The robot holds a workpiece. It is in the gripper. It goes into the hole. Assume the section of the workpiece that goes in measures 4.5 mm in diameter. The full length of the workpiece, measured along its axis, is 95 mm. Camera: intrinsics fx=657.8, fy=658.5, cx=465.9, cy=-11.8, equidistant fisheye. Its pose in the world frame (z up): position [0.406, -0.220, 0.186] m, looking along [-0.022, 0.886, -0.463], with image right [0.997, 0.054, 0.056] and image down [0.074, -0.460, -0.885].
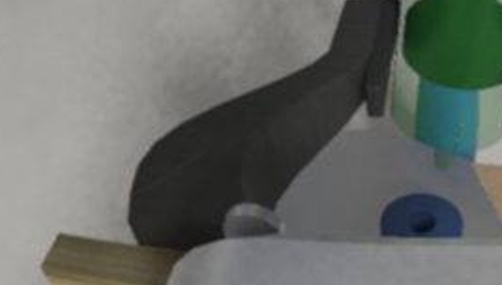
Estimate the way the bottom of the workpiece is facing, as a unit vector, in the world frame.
[-0.08, 0.04, -1.00]
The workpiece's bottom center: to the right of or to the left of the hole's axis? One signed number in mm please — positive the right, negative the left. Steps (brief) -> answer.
Bottom at [442, 164], hole at [421, 222]
Gap along the axis ≈ 18.5 mm
Pushed straight in, it lands at [440, 225]
Its miss has a component of 18.5 px to the right
Scale that way ≈ 4.62 px/mm
Offset = 18.5 / 4.62 = 4.0 mm
Answer: 4.0
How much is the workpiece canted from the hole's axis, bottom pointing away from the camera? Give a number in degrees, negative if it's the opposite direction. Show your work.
If it were straight, the workpiece would be seen about 47° from end-on
It's seen about 44° from end-on
Its rear end leans 47 - 44 = 3° nearer to the camera, so its bottom points further from the camera
Answer: 3
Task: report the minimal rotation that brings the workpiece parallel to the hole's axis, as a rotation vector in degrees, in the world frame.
[-3, -5, 0]
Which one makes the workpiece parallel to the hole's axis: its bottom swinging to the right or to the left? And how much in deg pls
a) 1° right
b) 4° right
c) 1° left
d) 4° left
b
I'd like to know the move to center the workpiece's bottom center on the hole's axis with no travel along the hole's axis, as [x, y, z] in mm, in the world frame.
[-4.0, 0.4, 0.0]
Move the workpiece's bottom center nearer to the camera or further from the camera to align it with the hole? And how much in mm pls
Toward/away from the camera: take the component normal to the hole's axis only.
Further, 0.7 mm
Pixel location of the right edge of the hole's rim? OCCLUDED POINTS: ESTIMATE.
[436, 222]
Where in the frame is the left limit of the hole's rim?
[406, 221]
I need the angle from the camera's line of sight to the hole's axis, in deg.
42°
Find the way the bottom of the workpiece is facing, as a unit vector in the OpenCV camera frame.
[-0.13, 0.85, 0.50]
